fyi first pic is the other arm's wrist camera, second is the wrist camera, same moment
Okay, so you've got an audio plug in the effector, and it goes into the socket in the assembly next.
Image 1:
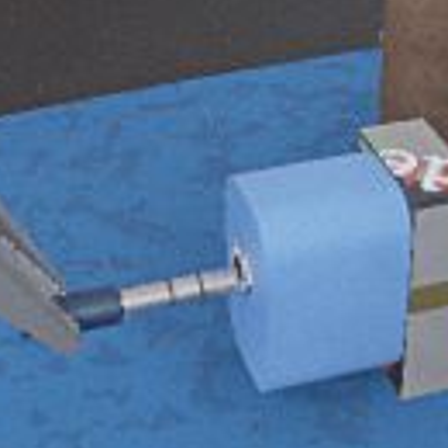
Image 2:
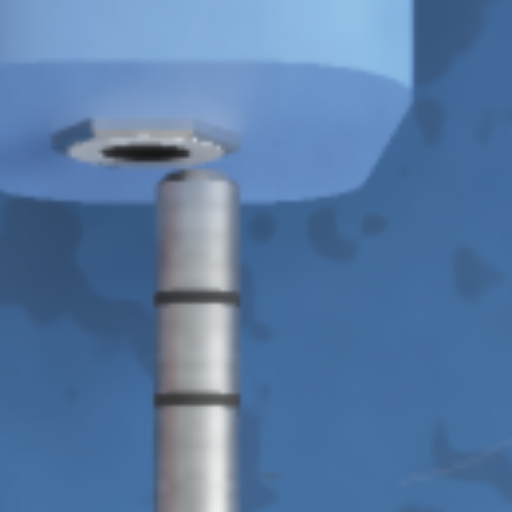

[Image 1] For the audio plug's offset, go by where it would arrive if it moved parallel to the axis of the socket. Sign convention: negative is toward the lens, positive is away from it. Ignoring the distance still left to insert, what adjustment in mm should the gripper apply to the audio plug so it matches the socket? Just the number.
3.1
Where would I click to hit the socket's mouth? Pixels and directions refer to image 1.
[238, 269]
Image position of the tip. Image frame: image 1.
[236, 279]
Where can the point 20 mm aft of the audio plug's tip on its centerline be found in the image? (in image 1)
[157, 295]
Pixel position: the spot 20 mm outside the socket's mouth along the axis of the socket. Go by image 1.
[160, 285]
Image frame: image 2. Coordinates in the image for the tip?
[197, 174]
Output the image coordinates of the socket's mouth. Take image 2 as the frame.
[145, 152]
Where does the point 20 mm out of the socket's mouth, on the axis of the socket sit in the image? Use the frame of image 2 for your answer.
[144, 418]
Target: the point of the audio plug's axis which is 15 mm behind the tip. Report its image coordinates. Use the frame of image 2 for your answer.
[196, 374]
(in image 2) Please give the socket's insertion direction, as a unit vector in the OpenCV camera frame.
[0.00, -1.00, 0.04]
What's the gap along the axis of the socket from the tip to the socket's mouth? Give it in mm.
1.7 mm
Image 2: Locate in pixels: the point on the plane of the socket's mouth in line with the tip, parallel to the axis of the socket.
[197, 152]
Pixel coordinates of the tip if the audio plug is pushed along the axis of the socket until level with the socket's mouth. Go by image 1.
[243, 277]
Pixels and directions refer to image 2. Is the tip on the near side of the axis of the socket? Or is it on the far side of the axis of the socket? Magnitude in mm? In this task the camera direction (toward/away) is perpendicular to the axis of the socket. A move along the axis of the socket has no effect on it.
0.1 mm to the near side
